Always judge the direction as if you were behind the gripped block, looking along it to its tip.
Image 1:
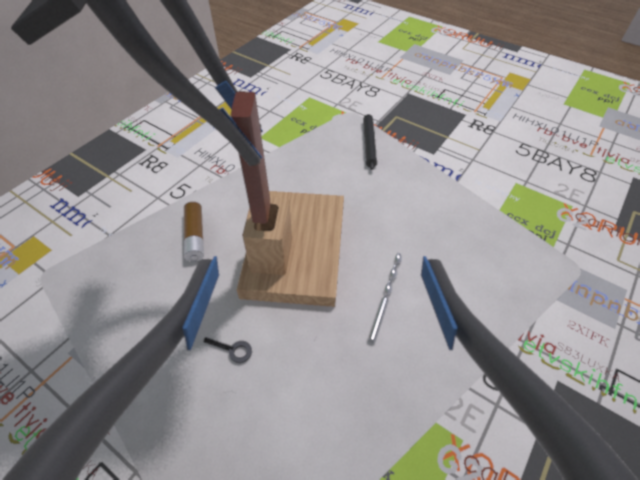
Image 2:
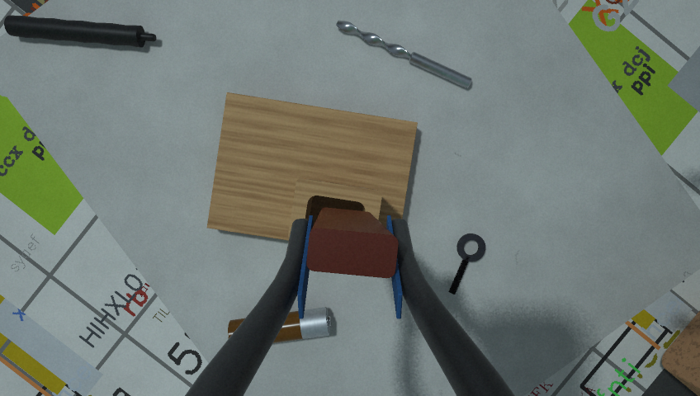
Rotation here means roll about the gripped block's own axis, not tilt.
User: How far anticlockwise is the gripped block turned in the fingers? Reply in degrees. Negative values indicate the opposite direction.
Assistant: -6
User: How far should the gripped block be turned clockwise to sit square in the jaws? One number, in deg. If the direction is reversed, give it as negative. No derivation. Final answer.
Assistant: -6
